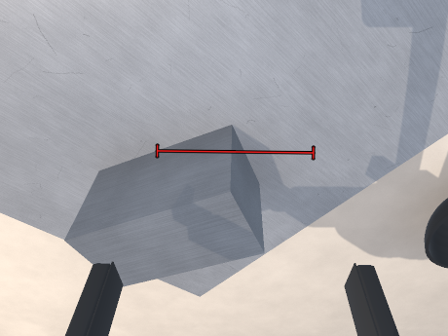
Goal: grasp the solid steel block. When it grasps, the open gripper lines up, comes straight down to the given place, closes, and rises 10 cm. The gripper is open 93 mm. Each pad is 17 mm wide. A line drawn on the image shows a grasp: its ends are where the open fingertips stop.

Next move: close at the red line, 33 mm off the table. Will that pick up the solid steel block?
No
